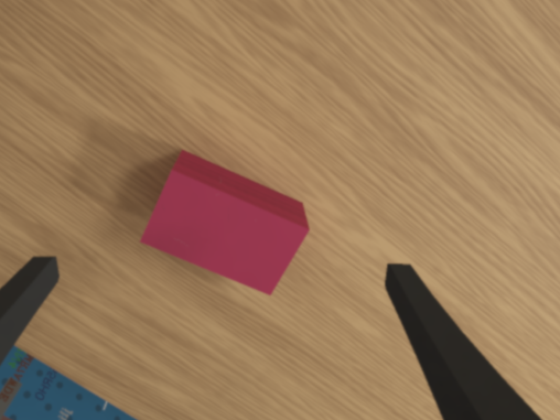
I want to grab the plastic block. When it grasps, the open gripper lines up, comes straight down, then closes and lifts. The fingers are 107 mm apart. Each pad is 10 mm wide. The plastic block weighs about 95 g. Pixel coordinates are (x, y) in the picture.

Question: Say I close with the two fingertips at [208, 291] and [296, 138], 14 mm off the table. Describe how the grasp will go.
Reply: It's held firmly, and lifts cleanly.
